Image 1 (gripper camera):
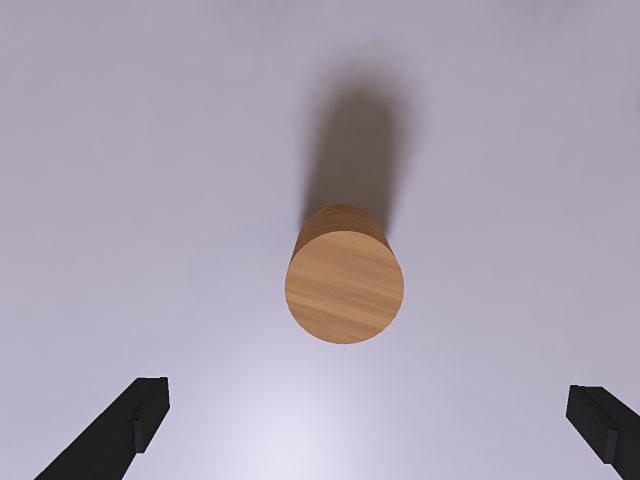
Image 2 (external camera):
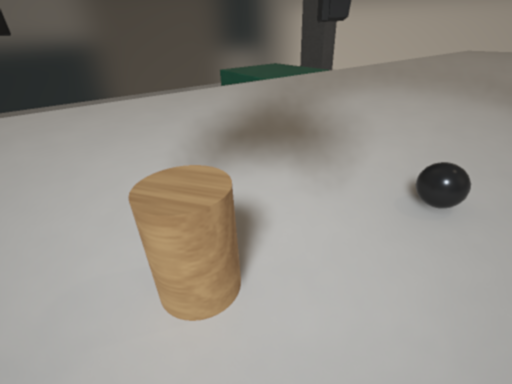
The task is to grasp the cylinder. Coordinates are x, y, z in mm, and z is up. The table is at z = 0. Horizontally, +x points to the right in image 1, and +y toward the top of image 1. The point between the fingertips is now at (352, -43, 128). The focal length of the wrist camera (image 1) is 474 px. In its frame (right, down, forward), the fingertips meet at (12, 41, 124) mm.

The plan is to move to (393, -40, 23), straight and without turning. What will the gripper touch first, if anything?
The cylinder

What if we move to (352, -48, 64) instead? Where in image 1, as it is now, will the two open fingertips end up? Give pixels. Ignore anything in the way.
(223, 315) and (487, 319)

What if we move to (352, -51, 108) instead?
(192, 381) and (532, 387)

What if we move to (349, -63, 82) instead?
(206, 372) and (491, 378)

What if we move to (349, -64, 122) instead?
(168, 447) and (534, 455)

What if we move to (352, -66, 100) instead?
(201, 411) and (518, 417)

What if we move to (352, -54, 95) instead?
(204, 369) and (515, 375)

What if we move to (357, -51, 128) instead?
(188, 419) and (580, 428)

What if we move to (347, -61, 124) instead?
(160, 443) and (533, 451)
